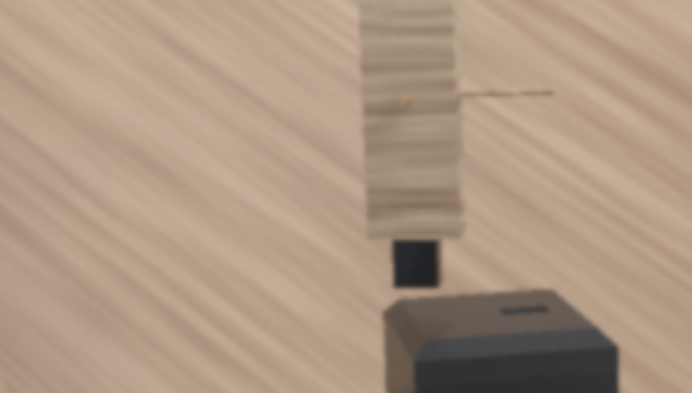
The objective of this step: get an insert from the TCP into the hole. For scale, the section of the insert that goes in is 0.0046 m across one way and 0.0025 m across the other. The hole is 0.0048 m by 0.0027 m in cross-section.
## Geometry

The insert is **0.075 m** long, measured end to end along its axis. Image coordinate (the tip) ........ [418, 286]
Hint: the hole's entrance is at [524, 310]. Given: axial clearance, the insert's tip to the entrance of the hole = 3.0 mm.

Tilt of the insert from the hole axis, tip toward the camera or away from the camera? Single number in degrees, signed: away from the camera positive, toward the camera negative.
0
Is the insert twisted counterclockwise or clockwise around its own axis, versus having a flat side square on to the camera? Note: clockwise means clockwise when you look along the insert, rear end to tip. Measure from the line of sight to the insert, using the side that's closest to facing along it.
clockwise
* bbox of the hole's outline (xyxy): [498, 305, 550, 314]
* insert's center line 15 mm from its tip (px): [413, 136]
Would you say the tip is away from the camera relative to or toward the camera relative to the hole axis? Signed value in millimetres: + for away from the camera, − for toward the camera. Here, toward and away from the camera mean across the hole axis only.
-1.4
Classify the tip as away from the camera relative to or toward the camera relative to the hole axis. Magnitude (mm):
1.4 mm toward
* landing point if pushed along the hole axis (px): [419, 316]
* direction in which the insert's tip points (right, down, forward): [0.03, 0.99, 0.13]
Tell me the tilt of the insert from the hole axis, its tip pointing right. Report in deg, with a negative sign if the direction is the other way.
0
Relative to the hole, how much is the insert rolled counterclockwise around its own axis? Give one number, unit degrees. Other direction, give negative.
-20
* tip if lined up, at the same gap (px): [523, 280]
